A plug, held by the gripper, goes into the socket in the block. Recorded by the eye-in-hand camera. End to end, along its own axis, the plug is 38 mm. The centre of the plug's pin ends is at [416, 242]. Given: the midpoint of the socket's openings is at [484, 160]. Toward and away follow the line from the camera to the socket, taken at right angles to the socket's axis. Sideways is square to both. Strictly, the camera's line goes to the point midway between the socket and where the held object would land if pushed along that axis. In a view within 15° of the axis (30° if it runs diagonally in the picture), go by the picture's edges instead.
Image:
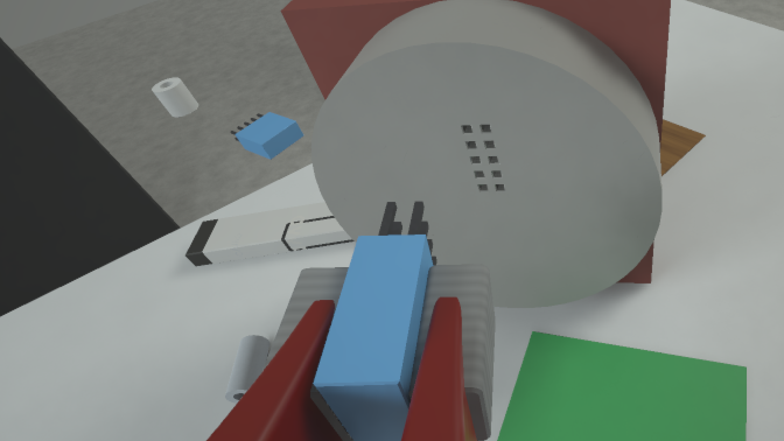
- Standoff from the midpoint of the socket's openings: 42 mm
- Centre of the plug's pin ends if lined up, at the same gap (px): [446, 282]

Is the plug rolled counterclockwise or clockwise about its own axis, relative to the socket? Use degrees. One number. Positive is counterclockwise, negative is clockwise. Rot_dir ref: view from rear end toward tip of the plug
-7
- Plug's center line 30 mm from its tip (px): [389, 377]
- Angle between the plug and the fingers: 0°
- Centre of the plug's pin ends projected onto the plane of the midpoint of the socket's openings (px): [463, 120]

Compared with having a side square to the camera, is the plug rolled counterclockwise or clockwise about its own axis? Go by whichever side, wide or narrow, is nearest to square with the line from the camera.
Counterclockwise
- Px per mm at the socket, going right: 3.7

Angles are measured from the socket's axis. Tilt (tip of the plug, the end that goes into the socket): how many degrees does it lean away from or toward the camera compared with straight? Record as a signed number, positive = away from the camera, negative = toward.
5°

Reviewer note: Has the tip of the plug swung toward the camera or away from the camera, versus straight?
The tip has swung 5° away from the camera.

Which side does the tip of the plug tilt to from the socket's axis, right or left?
Left

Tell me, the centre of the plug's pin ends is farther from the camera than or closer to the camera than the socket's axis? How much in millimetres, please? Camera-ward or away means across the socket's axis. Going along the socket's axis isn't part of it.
Closer, 10 mm

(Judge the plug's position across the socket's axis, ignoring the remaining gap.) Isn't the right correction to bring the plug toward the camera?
No
